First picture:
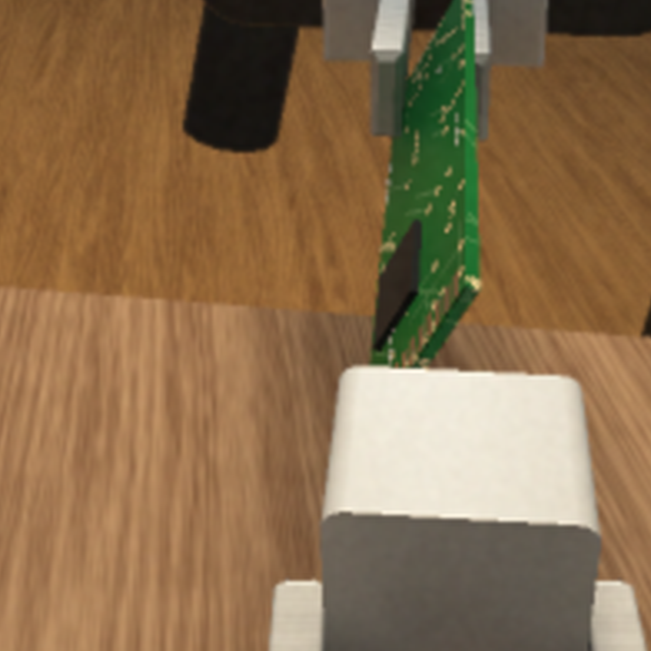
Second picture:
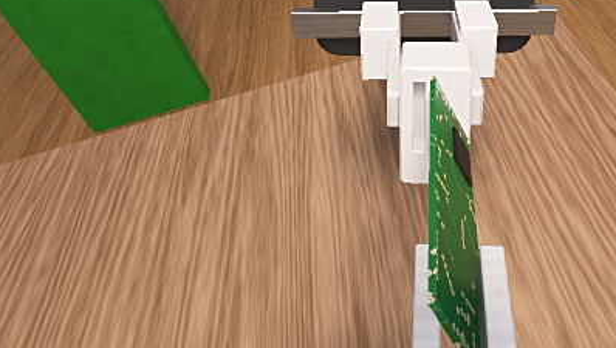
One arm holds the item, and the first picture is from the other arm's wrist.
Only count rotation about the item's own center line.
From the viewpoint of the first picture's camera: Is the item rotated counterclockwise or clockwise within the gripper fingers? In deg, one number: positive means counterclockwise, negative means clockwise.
-25
